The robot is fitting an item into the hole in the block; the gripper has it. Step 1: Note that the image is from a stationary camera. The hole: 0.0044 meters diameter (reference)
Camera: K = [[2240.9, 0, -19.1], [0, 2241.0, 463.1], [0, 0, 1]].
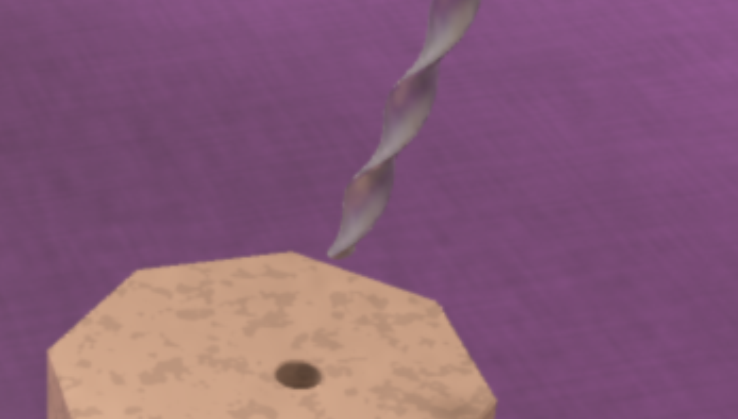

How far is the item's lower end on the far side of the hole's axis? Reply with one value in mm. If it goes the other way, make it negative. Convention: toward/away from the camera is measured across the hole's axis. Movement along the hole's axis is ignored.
1
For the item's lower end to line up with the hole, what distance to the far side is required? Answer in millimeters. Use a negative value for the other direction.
-1
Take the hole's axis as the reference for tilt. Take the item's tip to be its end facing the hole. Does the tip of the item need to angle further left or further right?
Further right
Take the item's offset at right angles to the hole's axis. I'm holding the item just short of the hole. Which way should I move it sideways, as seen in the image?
Left.
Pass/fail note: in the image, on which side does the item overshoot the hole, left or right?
Right
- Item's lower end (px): [341, 251]
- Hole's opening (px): [298, 374]
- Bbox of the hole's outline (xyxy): [275, 360, 322, 388]
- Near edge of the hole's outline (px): [297, 388]
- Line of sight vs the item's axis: 60°
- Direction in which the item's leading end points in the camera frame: [-0.27, 0.73, 0.63]
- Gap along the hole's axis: 13 mm
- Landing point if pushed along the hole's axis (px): [329, 369]
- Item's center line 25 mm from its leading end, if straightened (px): [366, 1]
